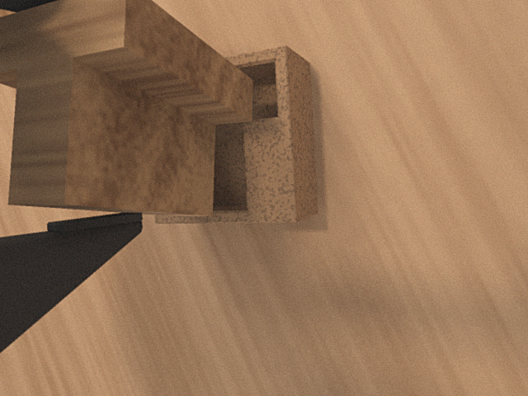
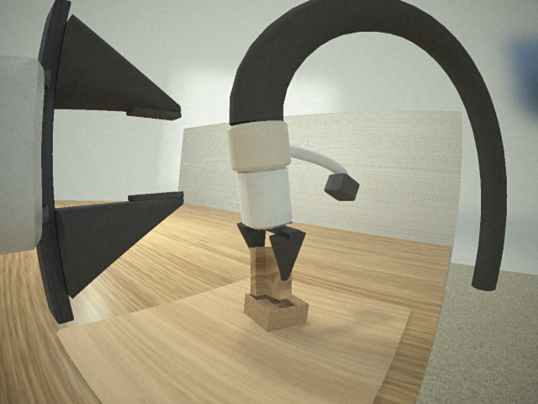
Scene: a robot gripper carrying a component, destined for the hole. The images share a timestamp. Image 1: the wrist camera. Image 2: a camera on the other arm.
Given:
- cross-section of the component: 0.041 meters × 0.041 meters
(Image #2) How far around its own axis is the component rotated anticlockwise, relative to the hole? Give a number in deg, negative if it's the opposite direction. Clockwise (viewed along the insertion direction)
-1

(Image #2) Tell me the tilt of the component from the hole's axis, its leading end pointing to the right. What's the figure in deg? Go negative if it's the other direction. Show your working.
Leading end at (275, 295)
30 mm back along its center line: (275, 268)
If it were straight, that would be at (277, 269)
The difference has a component of 2.7 px to the left
At about 0.91 px/mm, that's 2.7 / 0.91 = 3.0 mm
Its back end leans asin(3.0 / 30) = 6° that way, so its leading end points to the right
Answer: +6

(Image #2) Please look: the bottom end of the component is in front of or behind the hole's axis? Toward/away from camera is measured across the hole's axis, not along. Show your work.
Image #2: leading end at (275, 295), hole at (276, 298)
Image #1: leading end at (193, 151), hole at (214, 142)
Let g be the gap along the axis, d the offset away from image #2's camera, and s the offset to the right in image #2
s ≈ -1.8 mm
In image #2 it looks 4.3 mm out along the axis: 0.92 g + 0.38 d = 4.3
In image #1 it looks 3.4 mm across the axis (down is positive): -0.89 d + 0.45 s = 3.4
Solving: g = 6.6 mm, d = -4.7 mm
Answer: in front

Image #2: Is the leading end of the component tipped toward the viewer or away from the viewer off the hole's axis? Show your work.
If it were straight, the component would be seen about 68° from end-on
It's seen about 76° from end-on
Its back end leans 76 - 68 = 8° away from the viewer, so its leading end points toward the viewer
Answer: toward

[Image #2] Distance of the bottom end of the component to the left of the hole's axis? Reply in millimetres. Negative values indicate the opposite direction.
+1.8

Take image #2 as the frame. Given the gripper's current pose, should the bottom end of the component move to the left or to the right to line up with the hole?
right
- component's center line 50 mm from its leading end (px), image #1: (57, 107)
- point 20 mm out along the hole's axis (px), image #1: (178, 139)
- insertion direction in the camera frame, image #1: [0.40, -0.08, 0.91]
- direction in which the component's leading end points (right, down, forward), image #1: [0.41, 0.08, 0.91]
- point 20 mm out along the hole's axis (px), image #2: (278, 282)
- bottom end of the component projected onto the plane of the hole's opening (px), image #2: (274, 300)
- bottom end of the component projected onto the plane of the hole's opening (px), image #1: (204, 151)

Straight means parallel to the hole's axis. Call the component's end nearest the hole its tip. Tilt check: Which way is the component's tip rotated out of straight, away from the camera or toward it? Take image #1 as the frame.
The tip is rotated 2° toward the camera.

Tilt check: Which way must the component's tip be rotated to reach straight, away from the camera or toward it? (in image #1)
The tip must be rotated 2° away from the camera.

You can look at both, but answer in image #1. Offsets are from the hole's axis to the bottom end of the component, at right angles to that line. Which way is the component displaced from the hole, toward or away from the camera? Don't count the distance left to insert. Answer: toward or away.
away

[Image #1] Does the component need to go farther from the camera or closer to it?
Closer to the camera, by 3.7 mm.

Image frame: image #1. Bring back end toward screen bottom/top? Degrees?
Toward screen bottom, 9°
